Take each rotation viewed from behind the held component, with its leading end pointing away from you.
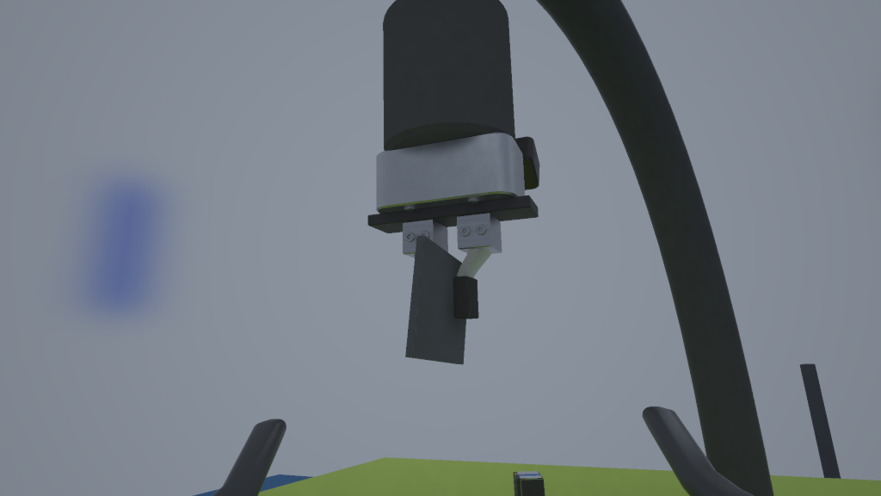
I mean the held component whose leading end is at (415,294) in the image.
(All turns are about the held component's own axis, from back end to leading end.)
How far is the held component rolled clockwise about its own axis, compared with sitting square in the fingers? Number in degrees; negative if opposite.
-4

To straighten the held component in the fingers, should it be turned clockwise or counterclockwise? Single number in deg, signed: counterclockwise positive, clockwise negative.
-4
